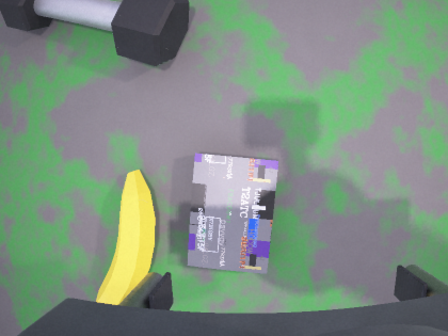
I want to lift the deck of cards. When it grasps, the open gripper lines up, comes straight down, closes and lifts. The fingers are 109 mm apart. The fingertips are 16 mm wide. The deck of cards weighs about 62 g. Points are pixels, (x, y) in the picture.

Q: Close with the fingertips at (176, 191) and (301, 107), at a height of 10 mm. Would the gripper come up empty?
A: Yes.
